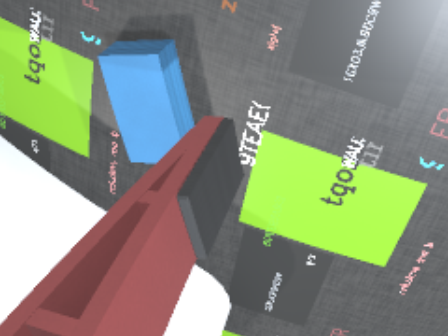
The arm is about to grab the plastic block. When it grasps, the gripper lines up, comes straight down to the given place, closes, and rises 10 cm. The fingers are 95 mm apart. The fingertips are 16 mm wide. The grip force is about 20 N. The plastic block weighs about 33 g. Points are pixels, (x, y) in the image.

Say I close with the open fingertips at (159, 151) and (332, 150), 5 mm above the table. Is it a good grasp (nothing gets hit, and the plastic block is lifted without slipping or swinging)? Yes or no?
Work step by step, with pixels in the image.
Way in: a finger hits the plastic block at (148, 162).
Answer: No
